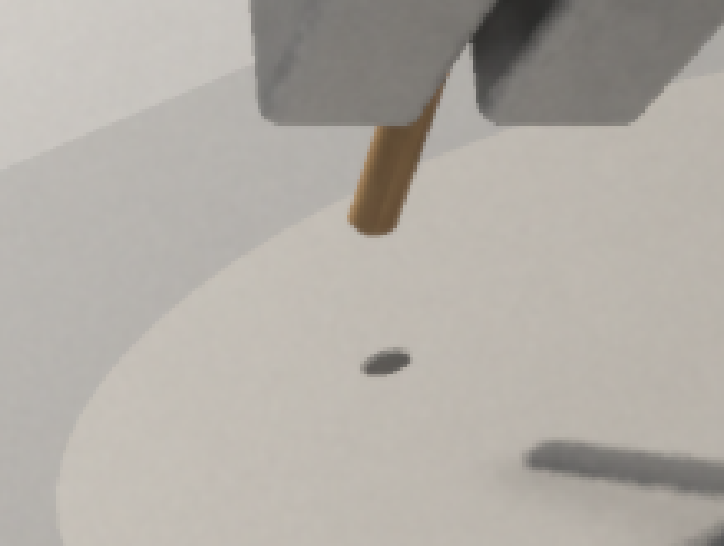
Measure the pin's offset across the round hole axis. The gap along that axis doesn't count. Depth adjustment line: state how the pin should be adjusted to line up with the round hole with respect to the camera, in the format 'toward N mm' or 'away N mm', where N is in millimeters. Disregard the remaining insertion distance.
away 12.2 mm

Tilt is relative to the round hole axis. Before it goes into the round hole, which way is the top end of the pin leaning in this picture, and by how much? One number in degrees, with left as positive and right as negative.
-26.3°

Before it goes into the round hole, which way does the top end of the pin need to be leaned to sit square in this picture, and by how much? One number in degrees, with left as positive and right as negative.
26.3°

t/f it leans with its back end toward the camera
true

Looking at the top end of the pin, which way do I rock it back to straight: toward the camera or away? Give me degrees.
Away from the camera, 14.2°

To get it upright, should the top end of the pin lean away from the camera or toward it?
away

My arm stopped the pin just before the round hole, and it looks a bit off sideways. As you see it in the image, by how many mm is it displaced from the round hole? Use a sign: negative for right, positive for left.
-1.6 mm
